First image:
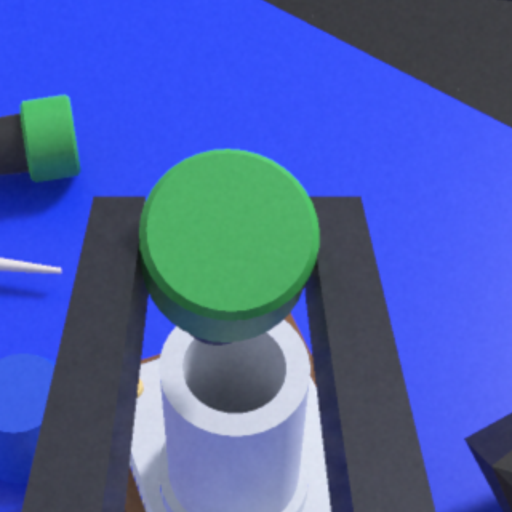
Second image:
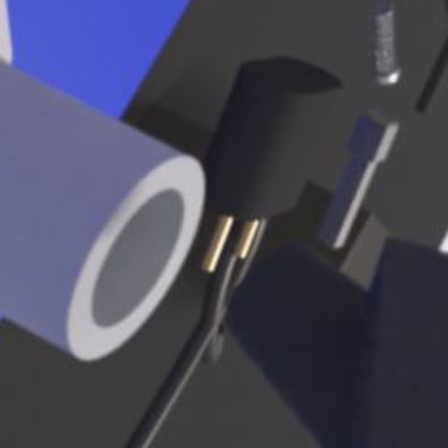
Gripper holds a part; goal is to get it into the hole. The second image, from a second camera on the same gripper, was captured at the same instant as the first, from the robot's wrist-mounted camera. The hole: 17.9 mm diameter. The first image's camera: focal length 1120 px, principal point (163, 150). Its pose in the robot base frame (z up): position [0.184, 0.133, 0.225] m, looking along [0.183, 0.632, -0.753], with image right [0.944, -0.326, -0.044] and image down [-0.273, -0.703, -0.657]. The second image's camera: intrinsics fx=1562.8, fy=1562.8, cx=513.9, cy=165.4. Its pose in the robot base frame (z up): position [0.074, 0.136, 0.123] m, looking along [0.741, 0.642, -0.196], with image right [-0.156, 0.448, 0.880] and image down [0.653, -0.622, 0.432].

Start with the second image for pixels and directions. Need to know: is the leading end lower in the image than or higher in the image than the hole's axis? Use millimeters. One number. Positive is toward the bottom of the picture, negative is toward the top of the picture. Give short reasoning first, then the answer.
Leading end at (270, 290), hole at (139, 258)
Gap along the axis ≈ 15.6 mm
Pushed straight in, it lands at (155, 230)
Its miss has a component of 32.2 px toward the top of the picture
Scale that way ≈ 8.79 px/mm
Offset = 32.2 / 8.79 = 3.7 mm
Final answer: -3.7

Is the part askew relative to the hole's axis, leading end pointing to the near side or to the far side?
Far side

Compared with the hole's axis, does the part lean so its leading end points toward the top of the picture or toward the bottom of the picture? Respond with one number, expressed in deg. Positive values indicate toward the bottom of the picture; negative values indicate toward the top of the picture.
-14
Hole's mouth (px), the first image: (234, 366)
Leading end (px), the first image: (216, 305)
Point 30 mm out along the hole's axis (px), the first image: (235, 265)
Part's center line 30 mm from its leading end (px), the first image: (226, 250)
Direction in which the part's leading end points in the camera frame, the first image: [0.00, 0.38, 0.92]
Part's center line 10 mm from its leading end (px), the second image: (327, 344)
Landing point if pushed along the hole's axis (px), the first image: (217, 355)

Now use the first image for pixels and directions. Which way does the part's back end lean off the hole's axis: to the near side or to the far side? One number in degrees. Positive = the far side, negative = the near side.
-19
